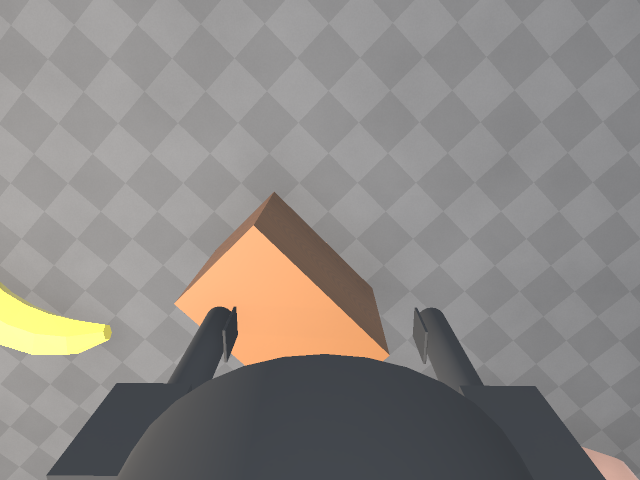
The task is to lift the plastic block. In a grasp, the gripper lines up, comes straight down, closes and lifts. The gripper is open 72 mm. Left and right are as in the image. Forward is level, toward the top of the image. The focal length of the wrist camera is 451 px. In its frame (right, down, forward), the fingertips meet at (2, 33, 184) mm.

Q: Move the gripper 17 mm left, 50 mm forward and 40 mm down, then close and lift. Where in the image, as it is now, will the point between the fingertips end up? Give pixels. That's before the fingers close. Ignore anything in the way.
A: (289, 184)

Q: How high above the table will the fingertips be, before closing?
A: 36 mm

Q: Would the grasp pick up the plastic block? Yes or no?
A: No
